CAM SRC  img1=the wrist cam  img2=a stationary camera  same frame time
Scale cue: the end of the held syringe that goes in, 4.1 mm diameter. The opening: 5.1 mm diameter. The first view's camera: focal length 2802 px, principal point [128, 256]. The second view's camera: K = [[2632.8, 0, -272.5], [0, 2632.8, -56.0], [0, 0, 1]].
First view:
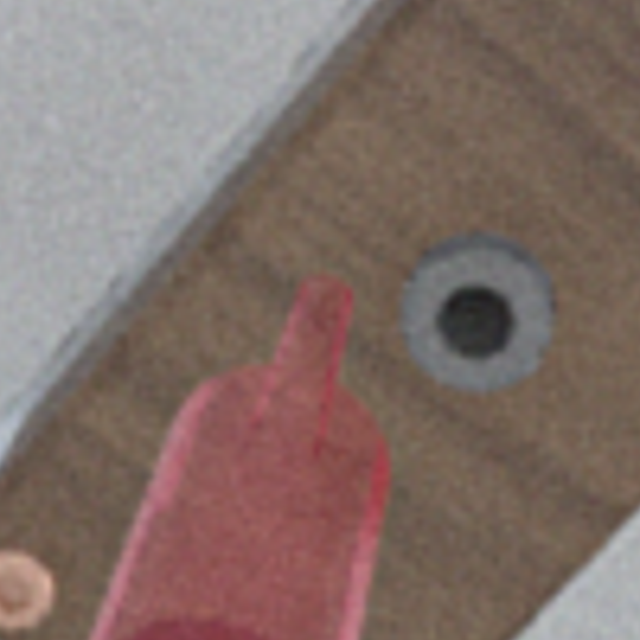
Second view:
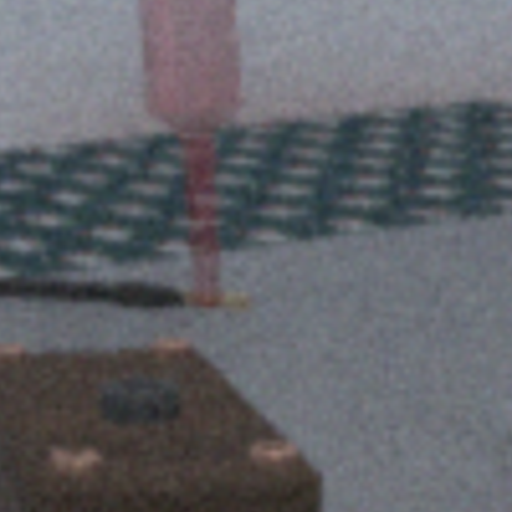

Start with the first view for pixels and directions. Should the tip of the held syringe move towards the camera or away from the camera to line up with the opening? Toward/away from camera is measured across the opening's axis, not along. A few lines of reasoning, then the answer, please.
The first view: tip at [325, 298], opening at [476, 322]
The second view: tip at [208, 305], opening at [138, 384]
Let g be the gap along the axis, d the offset away from the first view's camera, and s the offset to the right in the first view
s ≈ -9.5 mm
In the first view it looks 0.1 mm out along the axis: 0.31 g + 0.95 d + 0.08 s = 0.1
In the second view it looks 10.0 mm out along the axis: 0.98 g + 0.18 d - 0.13 s = 10.0
Solving: g = 9.3 mm, d = -2.1 mm
Final answer: away
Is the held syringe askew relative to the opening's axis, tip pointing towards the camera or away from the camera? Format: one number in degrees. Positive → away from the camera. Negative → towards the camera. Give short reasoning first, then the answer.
If it were straight, the held syringe would be seen about 18° from end-on
It's seen about 22° from end-on
Its tail end leans 22 - 18 = 4° away from the camera, so its tip points towards the camera
Final answer: -4
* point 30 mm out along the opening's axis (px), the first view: [447, 491]
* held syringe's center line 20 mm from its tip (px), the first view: [287, 430]
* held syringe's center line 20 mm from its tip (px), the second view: [197, 146]
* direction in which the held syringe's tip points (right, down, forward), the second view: [0.07, 1.00, 0.00]
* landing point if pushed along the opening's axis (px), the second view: [210, 378]
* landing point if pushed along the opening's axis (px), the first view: [340, 255]
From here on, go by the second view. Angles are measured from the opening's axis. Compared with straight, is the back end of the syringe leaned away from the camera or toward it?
Away from the camera
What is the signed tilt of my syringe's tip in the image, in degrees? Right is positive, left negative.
3°
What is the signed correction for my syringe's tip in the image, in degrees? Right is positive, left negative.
-3°
